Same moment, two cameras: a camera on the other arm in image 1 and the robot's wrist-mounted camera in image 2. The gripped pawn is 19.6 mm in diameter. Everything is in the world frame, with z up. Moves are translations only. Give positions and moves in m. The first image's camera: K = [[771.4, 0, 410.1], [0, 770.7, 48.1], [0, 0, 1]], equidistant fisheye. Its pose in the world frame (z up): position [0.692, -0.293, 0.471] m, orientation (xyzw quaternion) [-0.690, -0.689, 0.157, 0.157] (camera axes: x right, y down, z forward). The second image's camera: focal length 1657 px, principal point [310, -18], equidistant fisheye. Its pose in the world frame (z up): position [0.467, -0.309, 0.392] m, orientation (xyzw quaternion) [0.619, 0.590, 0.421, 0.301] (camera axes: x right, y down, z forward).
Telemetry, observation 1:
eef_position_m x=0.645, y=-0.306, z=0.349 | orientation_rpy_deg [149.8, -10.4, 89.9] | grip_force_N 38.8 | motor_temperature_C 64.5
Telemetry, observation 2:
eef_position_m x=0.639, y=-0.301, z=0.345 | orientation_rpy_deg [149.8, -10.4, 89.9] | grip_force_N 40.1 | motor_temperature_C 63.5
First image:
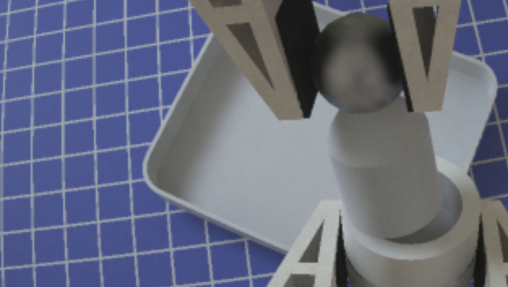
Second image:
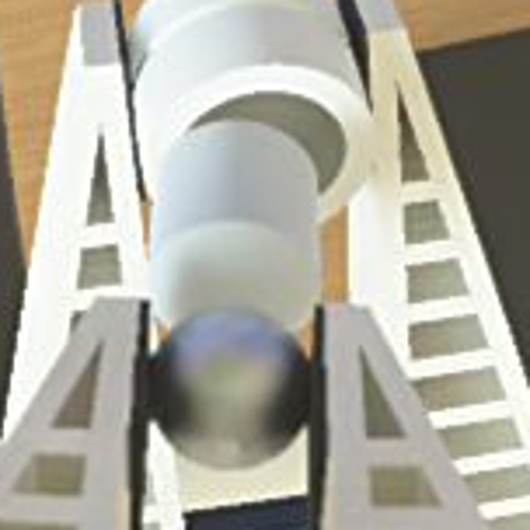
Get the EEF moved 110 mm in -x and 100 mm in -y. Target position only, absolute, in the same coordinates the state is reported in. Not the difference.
x=0.529, y=-0.401, z=0.345

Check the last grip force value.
40.1 N

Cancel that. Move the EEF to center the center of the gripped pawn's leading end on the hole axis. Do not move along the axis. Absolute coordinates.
x=0.637, y=-0.298, z=0.344
